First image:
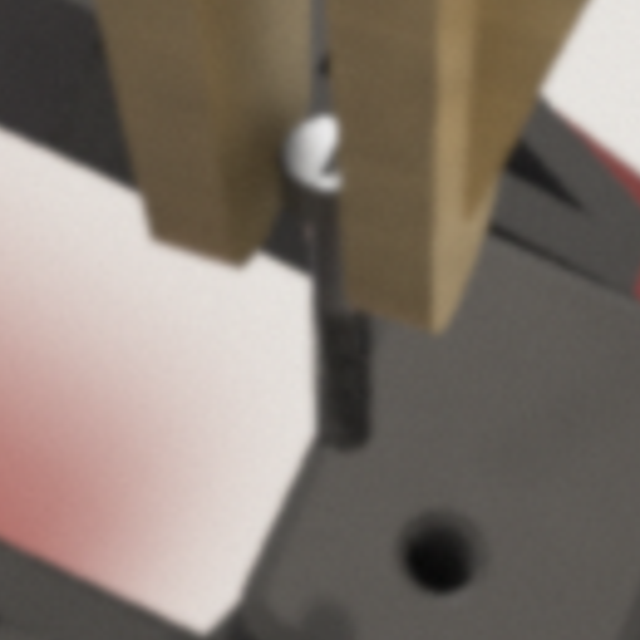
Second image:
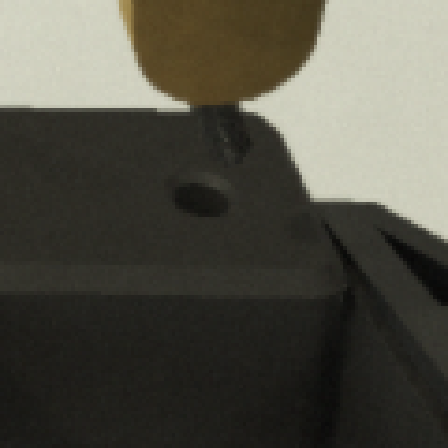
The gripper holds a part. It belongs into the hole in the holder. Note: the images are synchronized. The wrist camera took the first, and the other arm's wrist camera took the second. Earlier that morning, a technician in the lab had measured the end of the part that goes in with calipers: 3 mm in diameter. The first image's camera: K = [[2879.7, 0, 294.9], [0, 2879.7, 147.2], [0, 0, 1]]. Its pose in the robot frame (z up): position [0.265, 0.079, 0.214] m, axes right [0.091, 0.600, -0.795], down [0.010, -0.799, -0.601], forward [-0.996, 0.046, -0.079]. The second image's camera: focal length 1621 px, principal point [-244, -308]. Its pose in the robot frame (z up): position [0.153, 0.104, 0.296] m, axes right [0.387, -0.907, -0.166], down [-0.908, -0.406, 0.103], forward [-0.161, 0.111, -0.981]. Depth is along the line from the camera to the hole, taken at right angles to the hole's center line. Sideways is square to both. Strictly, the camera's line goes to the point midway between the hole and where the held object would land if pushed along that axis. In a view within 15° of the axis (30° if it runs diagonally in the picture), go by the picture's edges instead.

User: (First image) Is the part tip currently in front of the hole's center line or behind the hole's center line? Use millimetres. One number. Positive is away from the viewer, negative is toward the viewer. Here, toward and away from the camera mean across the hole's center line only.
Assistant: 1

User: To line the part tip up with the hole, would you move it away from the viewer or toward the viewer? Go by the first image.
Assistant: toward

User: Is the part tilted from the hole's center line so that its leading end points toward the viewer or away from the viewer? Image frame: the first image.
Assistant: toward

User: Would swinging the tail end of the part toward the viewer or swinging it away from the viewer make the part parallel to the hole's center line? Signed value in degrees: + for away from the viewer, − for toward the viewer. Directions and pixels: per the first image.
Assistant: -22

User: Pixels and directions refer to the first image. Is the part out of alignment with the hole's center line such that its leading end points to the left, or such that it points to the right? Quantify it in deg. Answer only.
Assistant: right, 16°

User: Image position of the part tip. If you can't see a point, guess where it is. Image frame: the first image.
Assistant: [343, 434]

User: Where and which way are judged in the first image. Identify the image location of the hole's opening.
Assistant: [442, 556]

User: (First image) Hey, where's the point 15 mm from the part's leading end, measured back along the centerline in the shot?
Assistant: [339, 207]

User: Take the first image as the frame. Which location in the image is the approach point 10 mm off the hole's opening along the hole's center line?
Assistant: [472, 499]

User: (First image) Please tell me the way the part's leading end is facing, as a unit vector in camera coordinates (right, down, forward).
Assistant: [0.02, 0.77, 0.63]

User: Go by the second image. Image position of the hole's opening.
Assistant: [201, 193]

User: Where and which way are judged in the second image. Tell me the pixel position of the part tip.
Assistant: [229, 146]

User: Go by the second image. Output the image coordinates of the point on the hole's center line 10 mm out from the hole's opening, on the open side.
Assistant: [214, 70]

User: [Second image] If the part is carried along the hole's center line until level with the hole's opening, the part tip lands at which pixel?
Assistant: [216, 261]

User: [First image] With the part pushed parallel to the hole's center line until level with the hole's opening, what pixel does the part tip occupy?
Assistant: [323, 488]

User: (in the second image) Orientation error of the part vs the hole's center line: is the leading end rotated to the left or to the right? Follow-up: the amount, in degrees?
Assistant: right, 15°

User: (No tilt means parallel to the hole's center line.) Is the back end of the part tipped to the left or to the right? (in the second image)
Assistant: left

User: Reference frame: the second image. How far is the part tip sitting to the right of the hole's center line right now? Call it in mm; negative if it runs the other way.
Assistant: 1

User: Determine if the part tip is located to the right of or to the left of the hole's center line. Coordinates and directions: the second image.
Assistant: right
